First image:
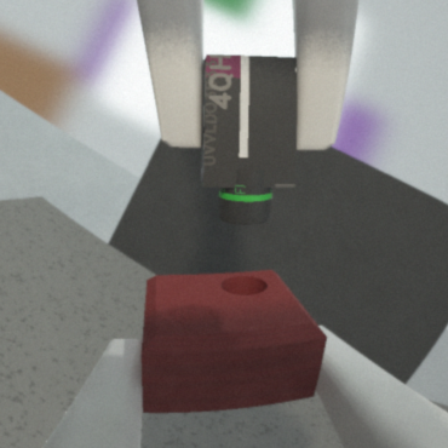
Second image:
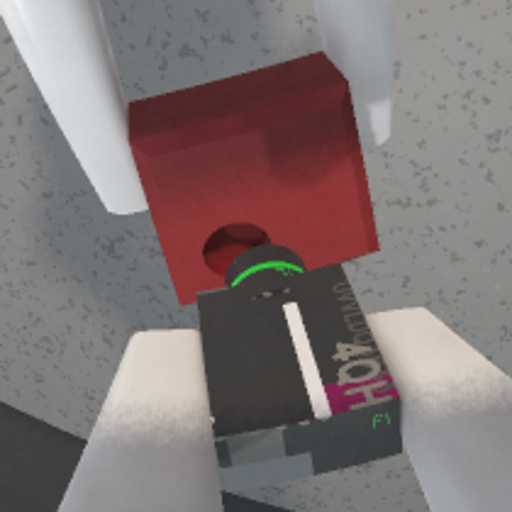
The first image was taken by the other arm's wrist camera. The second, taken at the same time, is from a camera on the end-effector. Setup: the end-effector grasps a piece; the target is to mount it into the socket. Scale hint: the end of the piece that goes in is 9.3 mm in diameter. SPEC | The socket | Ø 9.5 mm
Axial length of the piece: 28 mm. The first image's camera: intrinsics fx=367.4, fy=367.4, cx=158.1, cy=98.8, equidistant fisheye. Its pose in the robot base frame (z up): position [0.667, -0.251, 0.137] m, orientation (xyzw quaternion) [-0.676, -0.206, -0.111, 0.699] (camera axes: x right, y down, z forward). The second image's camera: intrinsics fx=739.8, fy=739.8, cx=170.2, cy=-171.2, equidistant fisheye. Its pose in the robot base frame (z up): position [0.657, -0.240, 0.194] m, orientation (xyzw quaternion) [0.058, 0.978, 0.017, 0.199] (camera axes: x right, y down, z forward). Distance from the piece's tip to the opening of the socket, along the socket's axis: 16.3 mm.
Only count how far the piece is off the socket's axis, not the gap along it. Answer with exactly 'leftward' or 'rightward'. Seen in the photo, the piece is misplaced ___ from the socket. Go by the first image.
leftward
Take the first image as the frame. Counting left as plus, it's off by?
0.7 mm
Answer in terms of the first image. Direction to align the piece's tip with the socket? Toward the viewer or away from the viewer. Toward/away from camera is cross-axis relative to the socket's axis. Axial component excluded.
Away
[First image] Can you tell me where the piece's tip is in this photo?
(244, 218)
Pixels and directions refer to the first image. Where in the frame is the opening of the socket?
(244, 285)
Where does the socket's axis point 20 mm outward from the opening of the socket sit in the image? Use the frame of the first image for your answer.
(248, 190)
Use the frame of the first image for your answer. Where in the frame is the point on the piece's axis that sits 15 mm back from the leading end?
(247, 133)
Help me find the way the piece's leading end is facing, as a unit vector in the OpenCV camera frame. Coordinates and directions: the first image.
[-0.03, 1.00, -0.07]
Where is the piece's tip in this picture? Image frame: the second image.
(264, 275)
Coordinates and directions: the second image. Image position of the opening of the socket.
(237, 251)
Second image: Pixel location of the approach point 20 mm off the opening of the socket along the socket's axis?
(261, 339)
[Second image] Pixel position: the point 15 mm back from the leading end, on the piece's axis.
(287, 357)
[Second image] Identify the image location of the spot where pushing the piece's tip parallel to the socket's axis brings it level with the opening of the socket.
(244, 208)
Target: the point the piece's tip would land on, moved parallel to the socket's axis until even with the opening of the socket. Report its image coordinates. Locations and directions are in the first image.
(239, 300)
